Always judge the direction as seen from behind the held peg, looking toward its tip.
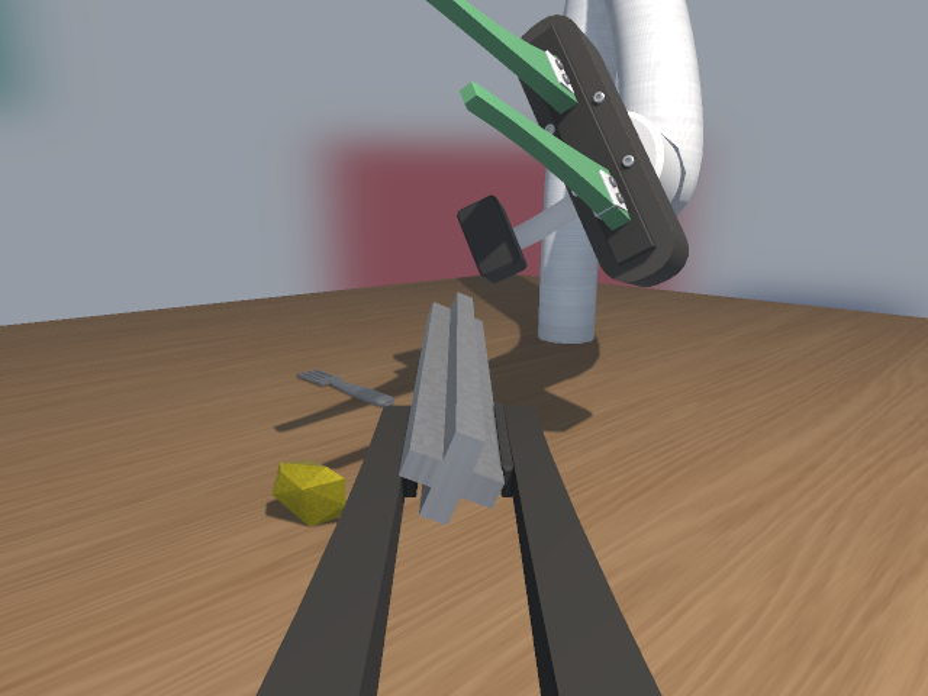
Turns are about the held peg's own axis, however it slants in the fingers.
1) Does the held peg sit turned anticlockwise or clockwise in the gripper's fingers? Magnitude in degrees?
22° clockwise
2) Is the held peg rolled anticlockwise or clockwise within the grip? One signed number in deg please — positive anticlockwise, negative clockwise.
-22
